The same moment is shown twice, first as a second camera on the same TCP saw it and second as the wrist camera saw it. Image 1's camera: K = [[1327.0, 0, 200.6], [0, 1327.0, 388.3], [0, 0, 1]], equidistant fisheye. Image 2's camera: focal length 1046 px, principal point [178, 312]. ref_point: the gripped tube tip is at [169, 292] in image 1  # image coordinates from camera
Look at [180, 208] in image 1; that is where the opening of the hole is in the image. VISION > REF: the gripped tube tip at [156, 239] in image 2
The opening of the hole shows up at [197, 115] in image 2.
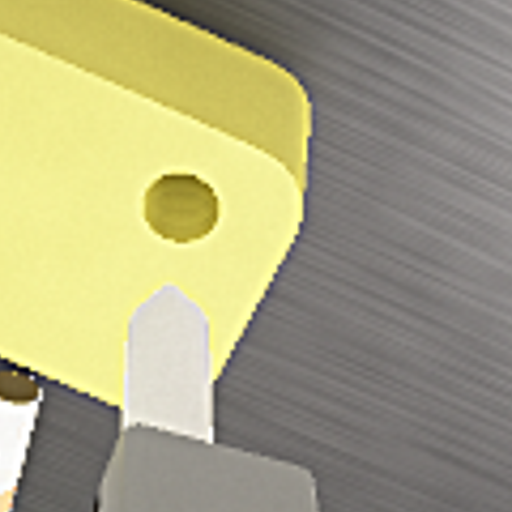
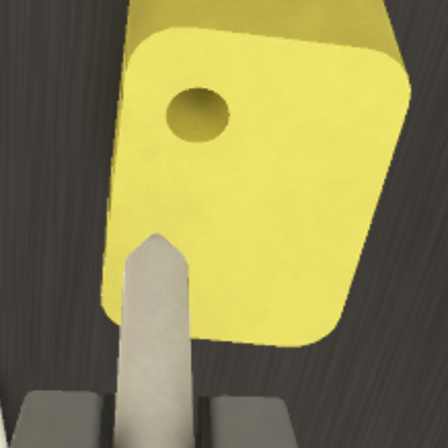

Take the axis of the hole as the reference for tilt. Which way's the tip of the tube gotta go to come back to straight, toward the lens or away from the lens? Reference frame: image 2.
Toward
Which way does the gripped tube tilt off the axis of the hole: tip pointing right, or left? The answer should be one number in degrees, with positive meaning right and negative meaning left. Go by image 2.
0
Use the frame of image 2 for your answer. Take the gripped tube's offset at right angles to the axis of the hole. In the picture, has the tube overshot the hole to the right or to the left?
It has overshot to the left.
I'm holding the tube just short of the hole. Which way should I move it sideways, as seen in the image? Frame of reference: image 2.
Right.
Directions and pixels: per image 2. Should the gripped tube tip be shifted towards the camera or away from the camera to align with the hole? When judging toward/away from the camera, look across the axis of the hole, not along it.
Away
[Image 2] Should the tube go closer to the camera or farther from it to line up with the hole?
Farther
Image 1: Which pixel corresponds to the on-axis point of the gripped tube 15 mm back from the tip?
[167, 366]
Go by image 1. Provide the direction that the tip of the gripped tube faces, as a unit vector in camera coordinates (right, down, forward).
[-0.01, -0.58, 0.81]
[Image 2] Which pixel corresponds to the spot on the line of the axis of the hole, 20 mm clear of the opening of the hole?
[200, 184]
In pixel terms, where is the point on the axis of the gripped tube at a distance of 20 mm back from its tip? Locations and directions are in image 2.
[155, 320]
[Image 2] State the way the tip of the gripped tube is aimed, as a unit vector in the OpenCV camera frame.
[-0.01, -0.58, 0.81]
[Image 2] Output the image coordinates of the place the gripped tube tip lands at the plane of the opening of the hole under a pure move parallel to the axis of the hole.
[158, 111]
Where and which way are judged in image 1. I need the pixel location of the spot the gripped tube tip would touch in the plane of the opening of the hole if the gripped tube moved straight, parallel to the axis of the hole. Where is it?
[200, 169]
